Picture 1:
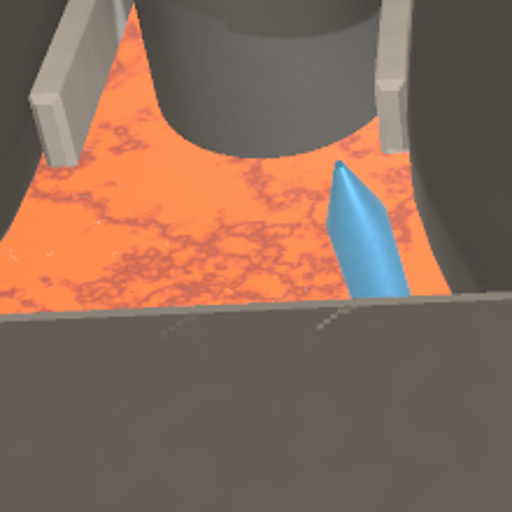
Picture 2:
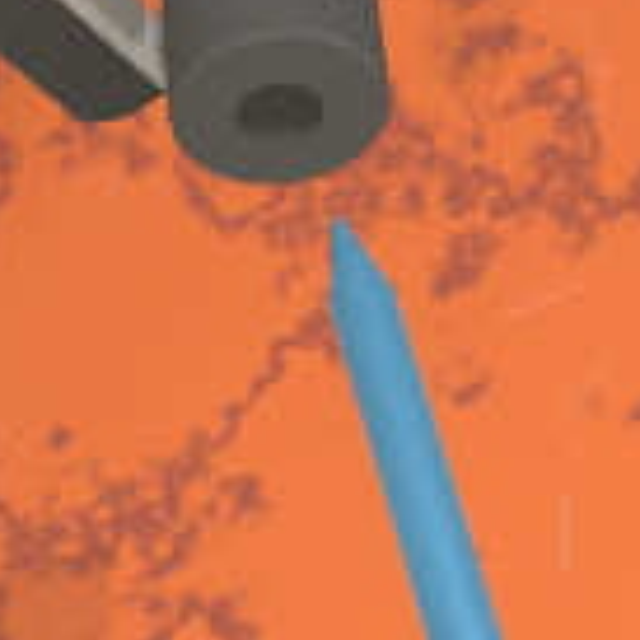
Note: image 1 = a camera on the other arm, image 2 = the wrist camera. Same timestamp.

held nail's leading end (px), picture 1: (338, 164)
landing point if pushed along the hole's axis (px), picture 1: (324, 56)
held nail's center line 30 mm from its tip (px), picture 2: (450, 592)
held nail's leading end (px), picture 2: (337, 219)
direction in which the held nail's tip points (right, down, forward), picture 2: [-0.22, -0.89, 0.39]
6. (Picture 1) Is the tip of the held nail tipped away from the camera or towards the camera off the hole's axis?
towards
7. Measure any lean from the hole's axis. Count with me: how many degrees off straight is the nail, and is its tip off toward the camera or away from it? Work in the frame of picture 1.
9 degrees, toward the camera.
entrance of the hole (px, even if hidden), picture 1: (281, 77)
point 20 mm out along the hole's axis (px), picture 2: (301, 335)
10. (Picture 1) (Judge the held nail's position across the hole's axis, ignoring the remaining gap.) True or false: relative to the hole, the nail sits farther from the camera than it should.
True
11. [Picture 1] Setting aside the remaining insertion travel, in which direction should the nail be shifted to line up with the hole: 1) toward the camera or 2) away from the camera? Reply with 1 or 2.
1
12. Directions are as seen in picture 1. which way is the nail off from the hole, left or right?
right
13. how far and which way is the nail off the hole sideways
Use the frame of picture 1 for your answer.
3.0 mm right
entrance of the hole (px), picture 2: (280, 114)
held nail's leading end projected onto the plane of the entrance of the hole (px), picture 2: (325, 110)
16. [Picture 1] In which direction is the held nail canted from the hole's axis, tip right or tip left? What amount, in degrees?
left, 6°
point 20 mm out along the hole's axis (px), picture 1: (314, 278)
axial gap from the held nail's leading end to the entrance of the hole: 10.1 mm
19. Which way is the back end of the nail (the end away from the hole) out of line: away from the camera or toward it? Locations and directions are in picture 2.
Away from the camera
